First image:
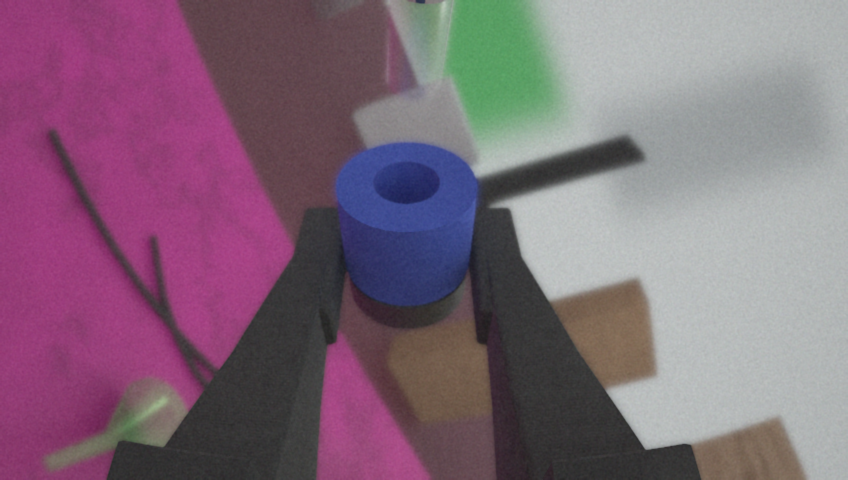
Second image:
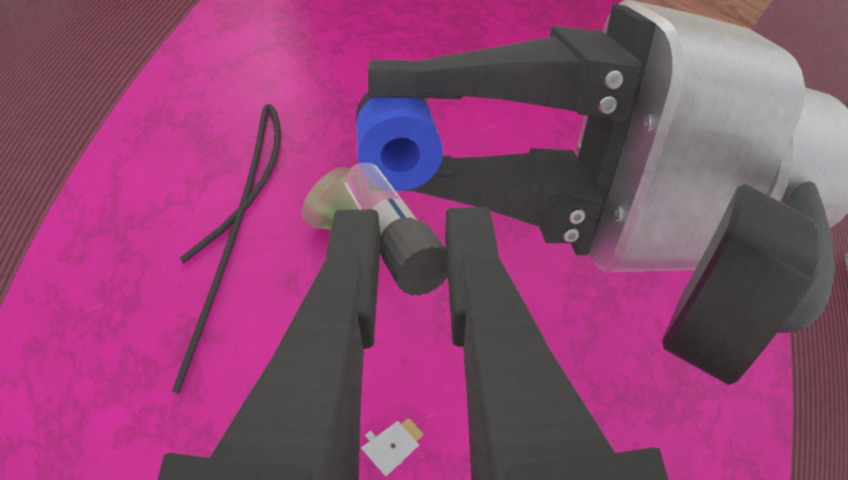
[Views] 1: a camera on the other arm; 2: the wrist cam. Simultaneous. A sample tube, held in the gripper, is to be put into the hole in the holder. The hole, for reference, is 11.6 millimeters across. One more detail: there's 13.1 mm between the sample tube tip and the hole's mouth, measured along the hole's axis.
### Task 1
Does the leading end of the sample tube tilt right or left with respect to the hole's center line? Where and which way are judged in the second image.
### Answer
Left
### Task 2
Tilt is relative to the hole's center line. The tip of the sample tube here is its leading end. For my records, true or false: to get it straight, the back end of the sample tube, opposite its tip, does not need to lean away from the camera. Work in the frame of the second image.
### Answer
False
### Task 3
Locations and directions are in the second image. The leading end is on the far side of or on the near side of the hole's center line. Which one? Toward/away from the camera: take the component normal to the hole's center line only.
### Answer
Near side
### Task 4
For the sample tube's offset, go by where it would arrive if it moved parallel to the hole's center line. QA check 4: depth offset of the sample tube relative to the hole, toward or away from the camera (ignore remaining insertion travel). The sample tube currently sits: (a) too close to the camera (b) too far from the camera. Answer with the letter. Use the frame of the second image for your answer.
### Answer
a
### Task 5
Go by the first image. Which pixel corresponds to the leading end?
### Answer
(413, 83)
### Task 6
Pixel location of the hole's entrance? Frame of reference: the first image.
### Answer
(406, 181)
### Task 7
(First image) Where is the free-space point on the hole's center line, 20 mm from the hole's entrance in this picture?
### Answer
(406, 77)
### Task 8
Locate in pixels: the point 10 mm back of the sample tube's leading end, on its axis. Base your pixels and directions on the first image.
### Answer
(417, 38)
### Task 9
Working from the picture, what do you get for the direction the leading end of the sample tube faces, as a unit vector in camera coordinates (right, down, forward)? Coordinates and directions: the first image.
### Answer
[-0.08, 0.48, 0.87]
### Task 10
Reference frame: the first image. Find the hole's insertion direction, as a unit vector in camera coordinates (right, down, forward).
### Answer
[-0.02, 0.70, 0.72]
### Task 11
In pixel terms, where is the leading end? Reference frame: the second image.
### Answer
(362, 177)
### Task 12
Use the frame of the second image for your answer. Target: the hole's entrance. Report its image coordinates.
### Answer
(400, 155)
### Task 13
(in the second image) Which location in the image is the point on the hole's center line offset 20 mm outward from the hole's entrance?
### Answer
(408, 194)
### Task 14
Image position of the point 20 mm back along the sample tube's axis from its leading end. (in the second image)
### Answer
(388, 216)
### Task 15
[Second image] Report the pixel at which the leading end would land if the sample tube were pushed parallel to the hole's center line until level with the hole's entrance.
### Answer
(360, 153)
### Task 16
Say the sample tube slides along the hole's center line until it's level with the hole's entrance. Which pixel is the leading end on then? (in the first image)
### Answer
(413, 144)
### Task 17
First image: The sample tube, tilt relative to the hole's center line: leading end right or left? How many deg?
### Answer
4 degrees left
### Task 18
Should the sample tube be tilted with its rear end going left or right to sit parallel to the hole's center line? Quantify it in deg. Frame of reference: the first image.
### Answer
4 degrees left
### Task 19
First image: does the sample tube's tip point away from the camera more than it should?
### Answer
yes
